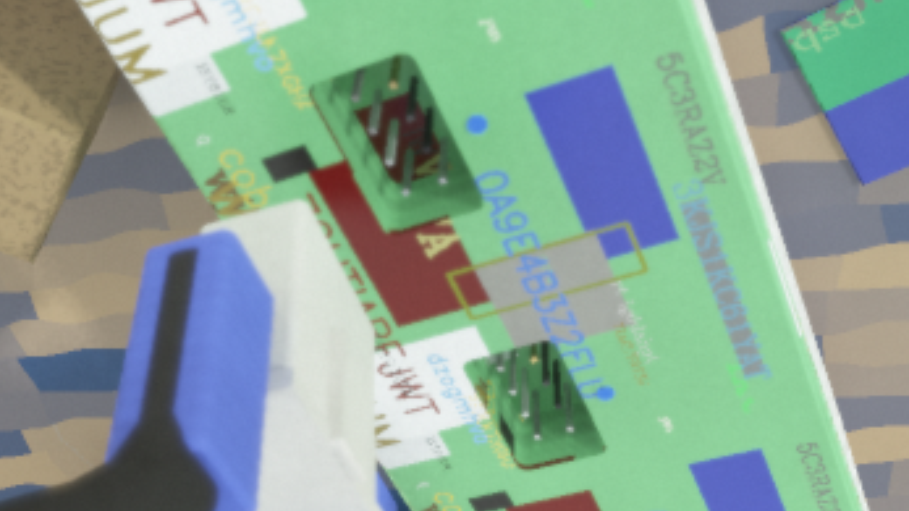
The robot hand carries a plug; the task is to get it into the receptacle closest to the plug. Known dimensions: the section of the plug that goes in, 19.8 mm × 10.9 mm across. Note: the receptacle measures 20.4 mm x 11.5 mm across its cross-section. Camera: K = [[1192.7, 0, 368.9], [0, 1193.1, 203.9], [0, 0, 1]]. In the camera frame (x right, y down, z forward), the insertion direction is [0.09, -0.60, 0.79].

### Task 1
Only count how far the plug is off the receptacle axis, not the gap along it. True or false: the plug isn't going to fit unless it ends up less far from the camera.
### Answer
True

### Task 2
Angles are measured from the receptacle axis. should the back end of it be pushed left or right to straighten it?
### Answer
left

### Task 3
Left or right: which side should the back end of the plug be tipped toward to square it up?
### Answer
Left

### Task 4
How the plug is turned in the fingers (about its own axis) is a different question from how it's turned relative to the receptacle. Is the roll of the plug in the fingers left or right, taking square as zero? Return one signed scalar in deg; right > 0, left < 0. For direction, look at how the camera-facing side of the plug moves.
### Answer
0

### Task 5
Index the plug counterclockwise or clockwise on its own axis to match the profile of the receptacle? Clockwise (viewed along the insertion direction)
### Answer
counterclockwise

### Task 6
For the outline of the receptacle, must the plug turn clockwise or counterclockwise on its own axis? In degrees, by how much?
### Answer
5° counterclockwise

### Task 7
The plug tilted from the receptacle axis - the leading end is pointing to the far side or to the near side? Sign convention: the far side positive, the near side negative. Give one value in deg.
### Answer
-3

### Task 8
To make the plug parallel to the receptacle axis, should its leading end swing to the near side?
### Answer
no
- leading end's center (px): [291, 281]
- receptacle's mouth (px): [398, 149]
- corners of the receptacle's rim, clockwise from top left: [303, 87], [410, 49], [488, 207], [388, 237]
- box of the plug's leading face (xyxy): [196, 195, 377, 357]
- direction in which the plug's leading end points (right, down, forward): [0.00, -0.66, 0.75]
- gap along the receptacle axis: 13.0 mm
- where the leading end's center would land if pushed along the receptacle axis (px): [308, 201]
